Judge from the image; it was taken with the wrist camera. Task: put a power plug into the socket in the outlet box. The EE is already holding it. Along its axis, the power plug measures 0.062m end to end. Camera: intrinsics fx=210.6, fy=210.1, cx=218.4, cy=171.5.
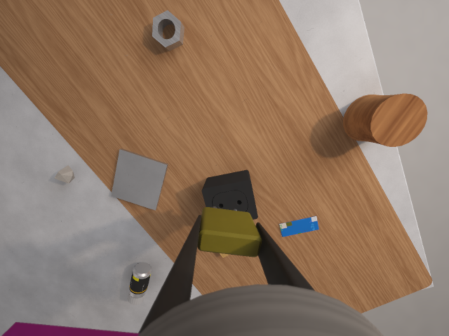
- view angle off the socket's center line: 26°
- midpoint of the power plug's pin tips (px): [224, 209]
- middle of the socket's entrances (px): [229, 204]
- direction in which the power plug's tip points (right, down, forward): [-0.03, -0.19, 0.98]
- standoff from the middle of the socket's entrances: 19 mm

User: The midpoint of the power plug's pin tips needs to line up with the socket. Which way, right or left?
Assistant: right

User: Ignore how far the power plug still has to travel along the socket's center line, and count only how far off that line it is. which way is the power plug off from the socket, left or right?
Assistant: left
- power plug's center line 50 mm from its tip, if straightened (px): [221, 242]

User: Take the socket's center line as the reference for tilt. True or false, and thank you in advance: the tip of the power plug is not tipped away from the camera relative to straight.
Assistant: False

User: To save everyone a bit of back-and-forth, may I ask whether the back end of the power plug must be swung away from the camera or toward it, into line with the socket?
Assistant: Away

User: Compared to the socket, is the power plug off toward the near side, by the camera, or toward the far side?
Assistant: Toward the near side, 3 mm.

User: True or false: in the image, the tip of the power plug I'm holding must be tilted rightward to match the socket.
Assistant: True

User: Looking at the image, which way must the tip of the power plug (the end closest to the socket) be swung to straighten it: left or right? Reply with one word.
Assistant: right

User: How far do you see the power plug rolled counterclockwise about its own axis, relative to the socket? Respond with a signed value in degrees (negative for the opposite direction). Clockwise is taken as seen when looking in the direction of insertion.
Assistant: -21
